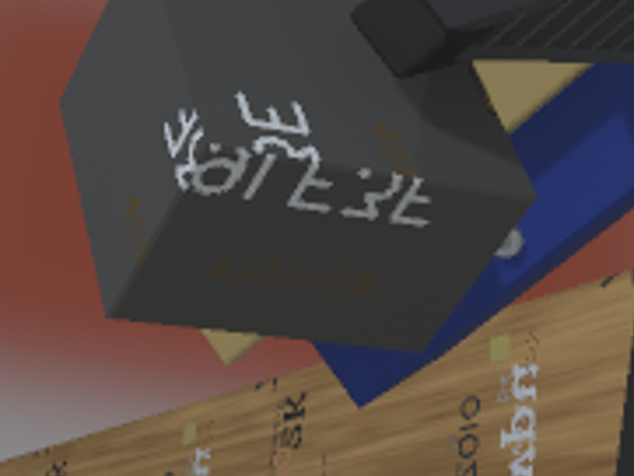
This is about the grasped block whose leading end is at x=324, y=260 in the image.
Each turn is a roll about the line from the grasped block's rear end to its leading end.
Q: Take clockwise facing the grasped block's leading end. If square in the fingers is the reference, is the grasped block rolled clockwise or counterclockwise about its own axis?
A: counterclockwise
